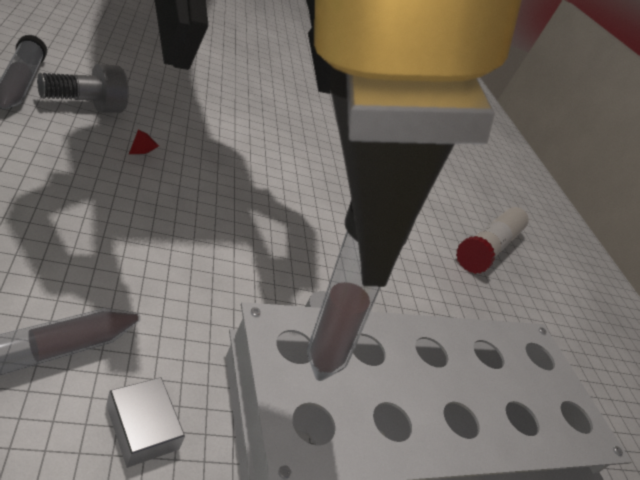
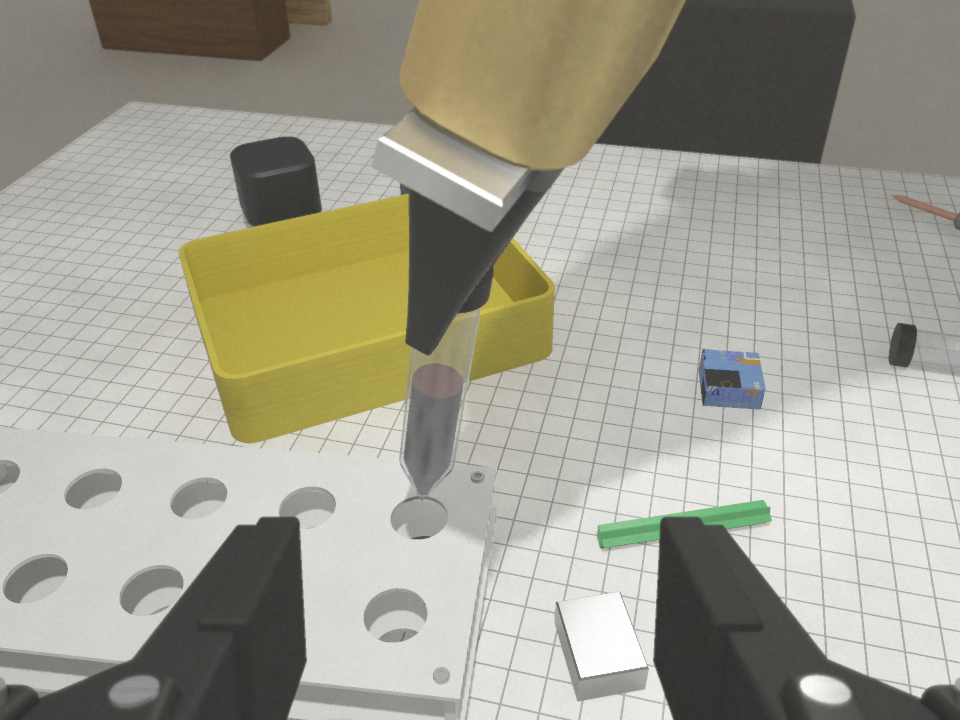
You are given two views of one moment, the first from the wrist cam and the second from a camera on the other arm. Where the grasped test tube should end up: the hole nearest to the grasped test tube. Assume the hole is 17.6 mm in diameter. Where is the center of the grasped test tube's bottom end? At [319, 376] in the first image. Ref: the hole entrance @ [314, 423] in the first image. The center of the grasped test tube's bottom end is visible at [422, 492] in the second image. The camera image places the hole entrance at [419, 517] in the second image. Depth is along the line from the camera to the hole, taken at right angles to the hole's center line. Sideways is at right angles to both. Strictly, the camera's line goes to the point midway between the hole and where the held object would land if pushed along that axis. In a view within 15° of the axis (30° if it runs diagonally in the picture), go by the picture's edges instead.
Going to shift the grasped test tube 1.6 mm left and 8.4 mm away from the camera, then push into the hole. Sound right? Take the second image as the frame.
Not yet. Swing the grasped test tube's top 8° left and 3° away from the camera, pivoting on its tip. Then make that move, and guide it straight in.
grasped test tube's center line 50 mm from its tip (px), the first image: [355, 282]
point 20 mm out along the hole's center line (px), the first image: [334, 394]
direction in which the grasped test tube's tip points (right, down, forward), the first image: [-0.22, 0.74, 0.64]
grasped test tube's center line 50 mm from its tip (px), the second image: [440, 360]
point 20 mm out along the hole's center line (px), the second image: [414, 471]
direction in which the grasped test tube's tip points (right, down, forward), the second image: [-0.13, 0.75, 0.65]
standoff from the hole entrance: 19.6 mm
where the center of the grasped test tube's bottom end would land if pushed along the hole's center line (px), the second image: [426, 537]
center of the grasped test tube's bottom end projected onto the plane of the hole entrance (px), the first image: [301, 405]
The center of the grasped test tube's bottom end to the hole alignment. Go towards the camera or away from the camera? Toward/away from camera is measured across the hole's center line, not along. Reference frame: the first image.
towards
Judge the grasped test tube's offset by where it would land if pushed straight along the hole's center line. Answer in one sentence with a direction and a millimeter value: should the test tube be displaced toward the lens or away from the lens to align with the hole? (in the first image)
It should be displaced 3.3 mm toward the lens.
